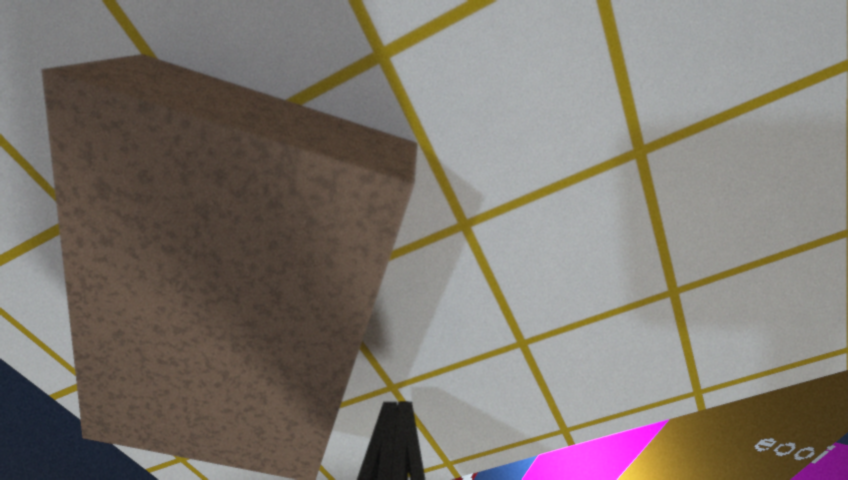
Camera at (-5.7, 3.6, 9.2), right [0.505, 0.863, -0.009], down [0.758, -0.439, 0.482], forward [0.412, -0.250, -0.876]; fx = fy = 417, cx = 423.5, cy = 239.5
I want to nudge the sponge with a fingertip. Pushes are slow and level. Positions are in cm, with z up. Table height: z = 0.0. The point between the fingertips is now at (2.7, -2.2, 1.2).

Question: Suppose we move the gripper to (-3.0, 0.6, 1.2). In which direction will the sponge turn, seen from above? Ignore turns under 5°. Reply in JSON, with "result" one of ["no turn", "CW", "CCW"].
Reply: {"result": "CCW"}

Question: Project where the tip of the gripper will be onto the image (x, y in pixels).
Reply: (367, 215)

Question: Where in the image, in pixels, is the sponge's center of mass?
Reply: (240, 298)
